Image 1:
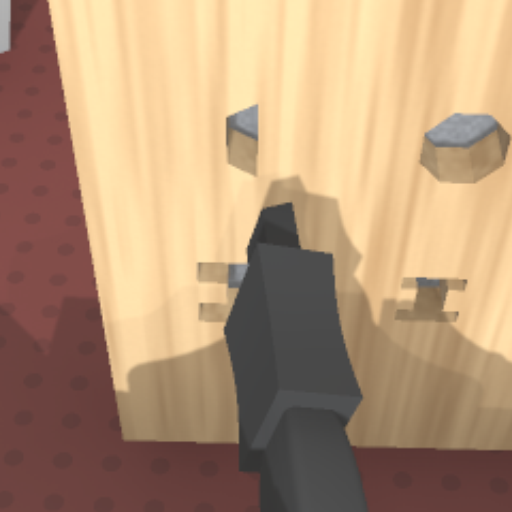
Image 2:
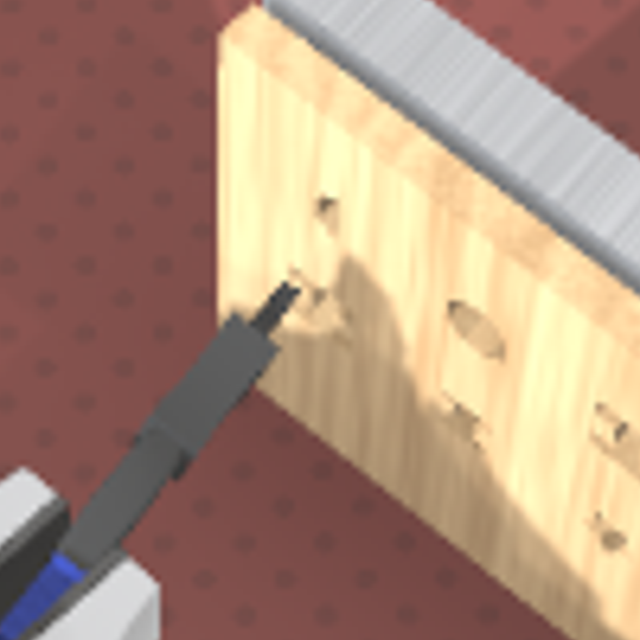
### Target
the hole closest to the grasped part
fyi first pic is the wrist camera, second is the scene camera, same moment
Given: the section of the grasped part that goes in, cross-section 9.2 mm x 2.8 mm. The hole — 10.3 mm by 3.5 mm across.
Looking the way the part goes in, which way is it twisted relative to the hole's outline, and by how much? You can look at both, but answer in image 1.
Clockwise, 16°
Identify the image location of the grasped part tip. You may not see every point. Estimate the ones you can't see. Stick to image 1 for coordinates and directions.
(266, 230)
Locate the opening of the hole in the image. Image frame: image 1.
(242, 141)
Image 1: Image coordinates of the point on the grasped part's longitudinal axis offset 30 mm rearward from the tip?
(303, 464)
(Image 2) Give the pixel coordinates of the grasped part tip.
(286, 295)
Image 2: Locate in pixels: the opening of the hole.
(328, 214)
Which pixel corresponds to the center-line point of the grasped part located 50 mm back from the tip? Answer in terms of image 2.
(56, 583)
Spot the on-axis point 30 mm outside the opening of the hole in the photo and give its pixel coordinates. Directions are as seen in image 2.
(169, 366)
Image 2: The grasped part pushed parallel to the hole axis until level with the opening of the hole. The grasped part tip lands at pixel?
(344, 238)
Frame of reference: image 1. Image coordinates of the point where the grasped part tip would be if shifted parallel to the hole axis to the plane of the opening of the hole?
(268, 160)
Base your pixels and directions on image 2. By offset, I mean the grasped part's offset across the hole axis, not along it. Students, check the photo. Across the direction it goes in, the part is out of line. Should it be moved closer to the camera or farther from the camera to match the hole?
Closer
